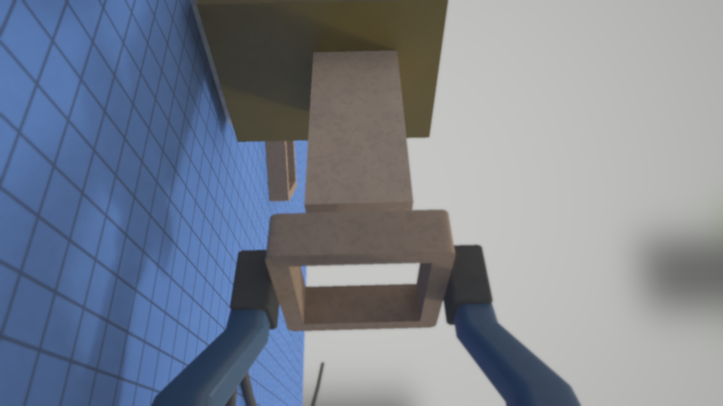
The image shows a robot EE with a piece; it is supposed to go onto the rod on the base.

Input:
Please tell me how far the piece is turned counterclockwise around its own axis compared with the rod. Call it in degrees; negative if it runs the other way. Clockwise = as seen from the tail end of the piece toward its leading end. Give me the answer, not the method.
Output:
0
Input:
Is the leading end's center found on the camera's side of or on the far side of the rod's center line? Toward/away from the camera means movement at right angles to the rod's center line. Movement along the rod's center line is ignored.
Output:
Camera's side
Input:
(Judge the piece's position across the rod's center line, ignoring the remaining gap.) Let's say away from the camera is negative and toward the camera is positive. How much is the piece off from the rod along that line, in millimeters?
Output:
+1.3 mm
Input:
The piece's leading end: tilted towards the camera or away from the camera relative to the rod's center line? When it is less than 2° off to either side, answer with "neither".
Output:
neither
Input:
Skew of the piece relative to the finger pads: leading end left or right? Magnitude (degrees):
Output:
0°
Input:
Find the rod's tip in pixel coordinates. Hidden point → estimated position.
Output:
(359, 233)
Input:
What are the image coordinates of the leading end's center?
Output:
(360, 256)
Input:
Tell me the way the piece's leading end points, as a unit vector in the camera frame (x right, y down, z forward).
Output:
[-0.02, -0.80, 0.60]
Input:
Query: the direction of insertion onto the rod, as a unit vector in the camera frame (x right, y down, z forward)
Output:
[-0.02, -0.79, 0.61]
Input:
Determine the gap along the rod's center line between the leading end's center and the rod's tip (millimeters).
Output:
7.7 mm
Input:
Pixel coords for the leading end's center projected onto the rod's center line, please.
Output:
(360, 259)
